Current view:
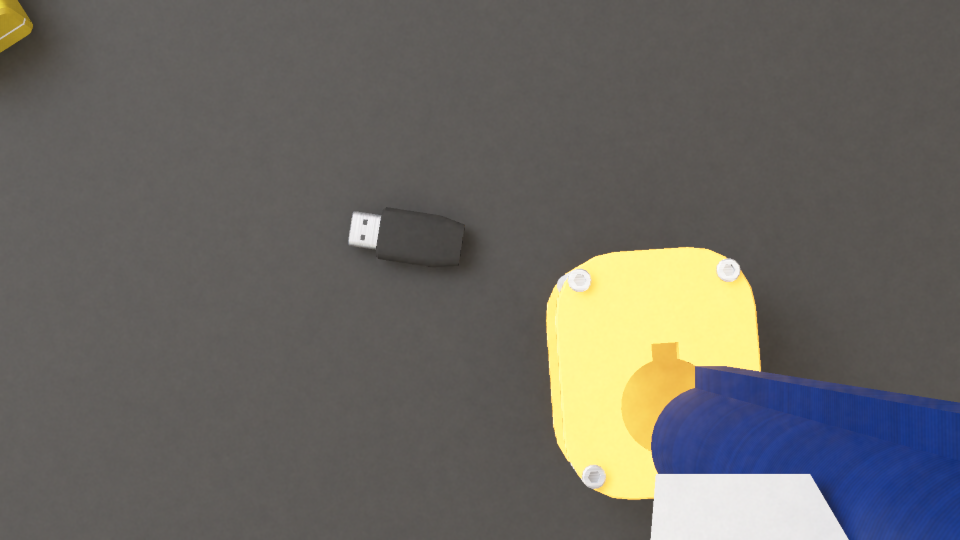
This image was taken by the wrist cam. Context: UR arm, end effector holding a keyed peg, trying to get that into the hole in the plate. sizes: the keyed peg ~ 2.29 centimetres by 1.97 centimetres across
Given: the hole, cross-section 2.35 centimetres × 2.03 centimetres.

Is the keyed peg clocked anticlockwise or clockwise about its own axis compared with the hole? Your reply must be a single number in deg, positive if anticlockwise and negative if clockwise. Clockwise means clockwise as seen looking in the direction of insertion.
-4
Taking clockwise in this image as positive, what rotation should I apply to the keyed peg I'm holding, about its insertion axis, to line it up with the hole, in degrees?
-4°
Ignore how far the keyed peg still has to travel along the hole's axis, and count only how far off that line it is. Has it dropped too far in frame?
Yes
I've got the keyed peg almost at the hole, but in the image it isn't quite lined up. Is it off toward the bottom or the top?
bottom
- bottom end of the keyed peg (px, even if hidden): (709, 445)
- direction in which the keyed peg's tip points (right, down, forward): [0.00, 0.05, 1.00]
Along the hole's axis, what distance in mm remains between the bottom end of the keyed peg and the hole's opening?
Can't tell exactly from nearly end-on: roughly 28 to 50 mm. A look from the side would settle it.
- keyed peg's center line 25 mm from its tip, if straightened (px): (754, 467)
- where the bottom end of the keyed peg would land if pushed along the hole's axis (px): (658, 419)
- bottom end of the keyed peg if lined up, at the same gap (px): (723, 428)
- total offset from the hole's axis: 3.6 mm
